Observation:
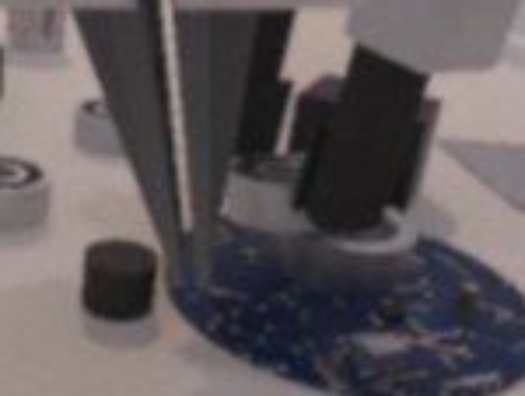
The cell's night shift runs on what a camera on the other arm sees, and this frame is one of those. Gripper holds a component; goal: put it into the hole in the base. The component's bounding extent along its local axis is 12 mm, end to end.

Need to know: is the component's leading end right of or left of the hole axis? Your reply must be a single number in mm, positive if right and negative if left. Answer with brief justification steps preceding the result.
Lower end at (280, 213), hole at (345, 219)
Gap along the axis ≈ 2.6 mm
Pushed straight in, it lands at (278, 222)
Its miss has a component of 64.5 px left
Scale that way ≈ 3.75 px/mm
Offset = 64.5 / 3.75 = 17.2 mm
Final answer: -17.2

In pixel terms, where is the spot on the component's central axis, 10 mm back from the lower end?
(282, 176)

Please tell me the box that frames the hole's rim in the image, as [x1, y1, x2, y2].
[293, 197, 398, 242]

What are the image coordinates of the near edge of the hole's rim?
(342, 240)

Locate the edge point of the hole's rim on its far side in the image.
(347, 200)

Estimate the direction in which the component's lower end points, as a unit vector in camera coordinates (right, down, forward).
[-0.03, 0.90, 0.43]
